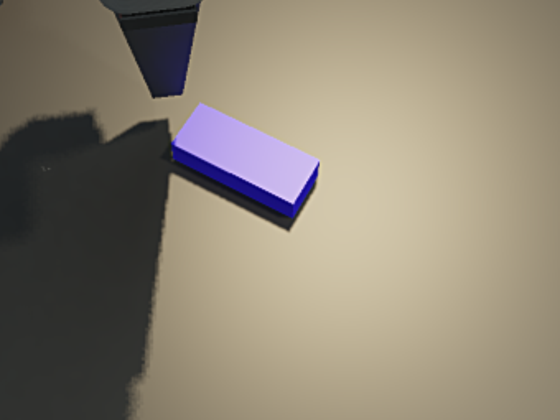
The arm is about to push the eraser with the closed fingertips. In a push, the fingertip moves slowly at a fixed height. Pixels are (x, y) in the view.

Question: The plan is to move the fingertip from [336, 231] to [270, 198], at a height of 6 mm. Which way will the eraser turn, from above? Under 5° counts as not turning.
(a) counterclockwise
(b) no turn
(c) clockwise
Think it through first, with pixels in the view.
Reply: In the view, it goes mostly left.
The center of mass is at [245, 159].
The push's line passes below the center of mass.
Pushing left, below the center of mass, turns it clockwise.
Answer: c
